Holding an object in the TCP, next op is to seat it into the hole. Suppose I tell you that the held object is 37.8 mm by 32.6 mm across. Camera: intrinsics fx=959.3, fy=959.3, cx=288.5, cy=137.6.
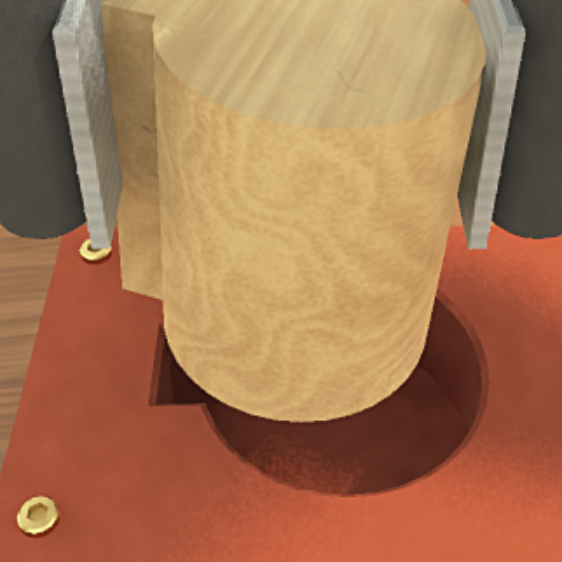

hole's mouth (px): (341, 362)
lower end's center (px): (295, 310)
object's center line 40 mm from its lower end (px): (319, 35)
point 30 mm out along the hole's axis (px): (350, 186)
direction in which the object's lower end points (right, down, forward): [-0.05, 0.79, 0.61]
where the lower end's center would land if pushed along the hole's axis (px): (295, 345)
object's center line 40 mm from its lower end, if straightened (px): (297, 39)

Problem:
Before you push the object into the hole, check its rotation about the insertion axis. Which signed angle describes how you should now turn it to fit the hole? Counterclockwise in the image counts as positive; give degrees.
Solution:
+18°

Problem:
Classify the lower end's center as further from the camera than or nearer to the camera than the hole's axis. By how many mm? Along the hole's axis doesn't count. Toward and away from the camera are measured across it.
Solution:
further, 2.5 mm

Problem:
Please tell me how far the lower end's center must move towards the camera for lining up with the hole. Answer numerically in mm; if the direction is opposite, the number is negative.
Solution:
2.5

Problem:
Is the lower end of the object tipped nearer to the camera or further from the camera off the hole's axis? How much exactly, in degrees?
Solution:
nearer, 1 degree

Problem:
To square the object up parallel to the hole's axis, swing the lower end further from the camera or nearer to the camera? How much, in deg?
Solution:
further, 1 degree

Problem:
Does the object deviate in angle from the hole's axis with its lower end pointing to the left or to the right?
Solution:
left

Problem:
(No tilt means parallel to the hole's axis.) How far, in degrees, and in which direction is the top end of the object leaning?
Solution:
3° to the right
